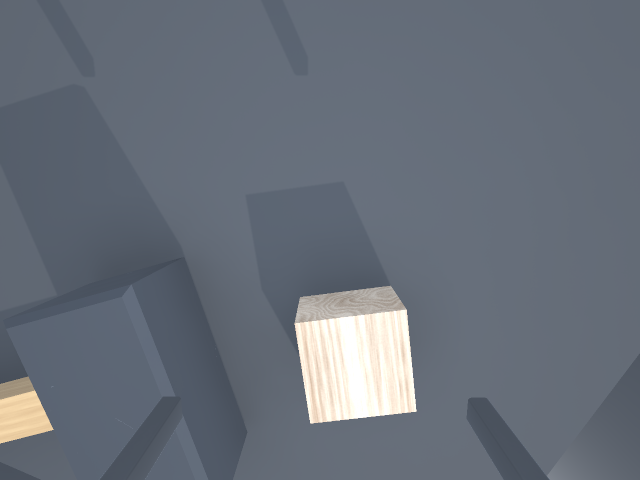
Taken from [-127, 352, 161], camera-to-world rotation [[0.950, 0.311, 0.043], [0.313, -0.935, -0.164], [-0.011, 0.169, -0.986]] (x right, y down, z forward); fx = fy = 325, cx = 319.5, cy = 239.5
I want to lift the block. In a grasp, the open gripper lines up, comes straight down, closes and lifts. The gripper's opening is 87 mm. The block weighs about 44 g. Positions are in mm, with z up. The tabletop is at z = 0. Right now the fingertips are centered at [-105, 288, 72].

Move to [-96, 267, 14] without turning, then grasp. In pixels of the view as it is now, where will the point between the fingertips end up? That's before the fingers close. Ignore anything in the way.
[328, 368]

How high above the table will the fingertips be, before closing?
14 mm

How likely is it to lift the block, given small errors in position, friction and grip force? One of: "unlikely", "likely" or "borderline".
likely

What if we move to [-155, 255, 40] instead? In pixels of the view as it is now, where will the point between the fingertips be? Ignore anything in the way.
[183, 390]

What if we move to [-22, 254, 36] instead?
[476, 472]

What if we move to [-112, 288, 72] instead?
[303, 401]

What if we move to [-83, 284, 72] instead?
[388, 439]

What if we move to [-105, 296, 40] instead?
[330, 336]

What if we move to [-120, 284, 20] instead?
[289, 329]
